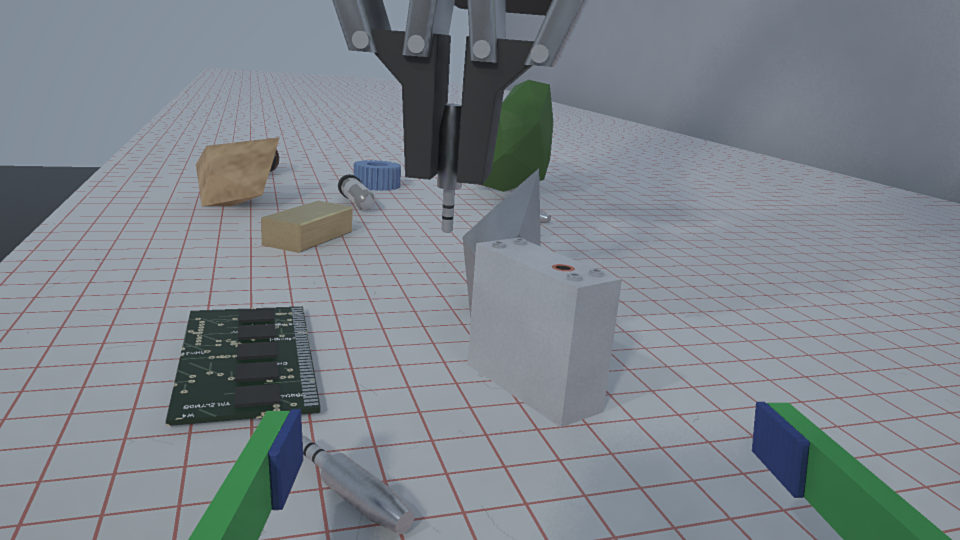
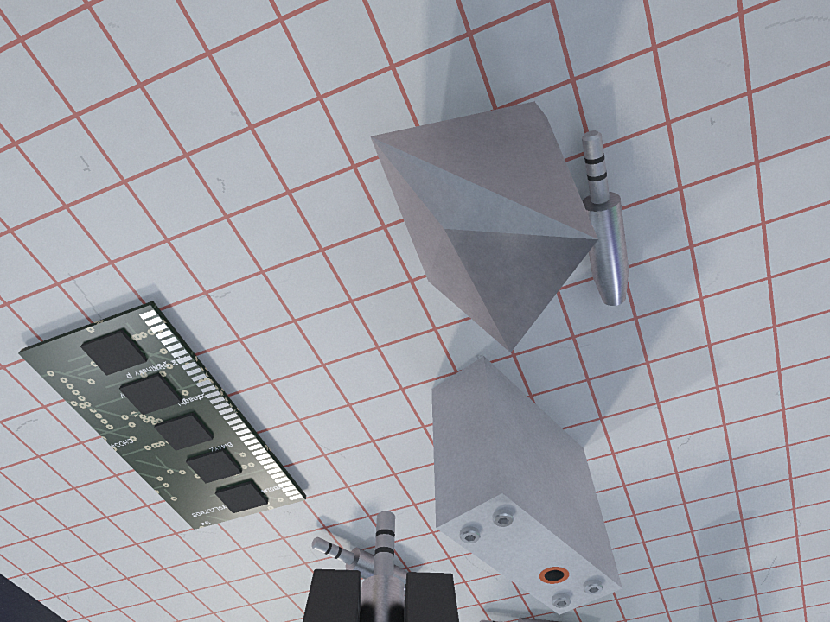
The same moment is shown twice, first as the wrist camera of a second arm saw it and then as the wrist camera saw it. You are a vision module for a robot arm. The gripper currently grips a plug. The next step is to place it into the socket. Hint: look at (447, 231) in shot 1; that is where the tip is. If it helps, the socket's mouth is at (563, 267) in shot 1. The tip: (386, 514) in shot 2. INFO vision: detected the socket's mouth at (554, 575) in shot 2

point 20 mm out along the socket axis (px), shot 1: (571, 195)
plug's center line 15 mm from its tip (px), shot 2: (382, 591)
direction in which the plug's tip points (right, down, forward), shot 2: [0.01, -0.63, 0.78]
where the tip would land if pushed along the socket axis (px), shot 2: (386, 509)
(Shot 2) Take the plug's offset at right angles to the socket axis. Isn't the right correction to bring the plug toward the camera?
No
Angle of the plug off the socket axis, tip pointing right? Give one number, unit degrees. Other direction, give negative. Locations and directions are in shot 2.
1
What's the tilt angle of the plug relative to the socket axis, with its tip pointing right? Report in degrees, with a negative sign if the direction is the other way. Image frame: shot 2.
1
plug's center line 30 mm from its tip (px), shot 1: (452, 132)
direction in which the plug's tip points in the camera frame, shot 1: [-0.06, 0.94, 0.35]
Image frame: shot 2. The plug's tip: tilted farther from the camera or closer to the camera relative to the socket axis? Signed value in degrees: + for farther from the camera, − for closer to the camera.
-3
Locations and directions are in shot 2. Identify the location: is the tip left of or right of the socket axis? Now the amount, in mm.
left, 32.1 mm
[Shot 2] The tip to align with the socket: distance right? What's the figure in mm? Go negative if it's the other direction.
32.1
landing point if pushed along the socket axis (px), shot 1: (446, 235)
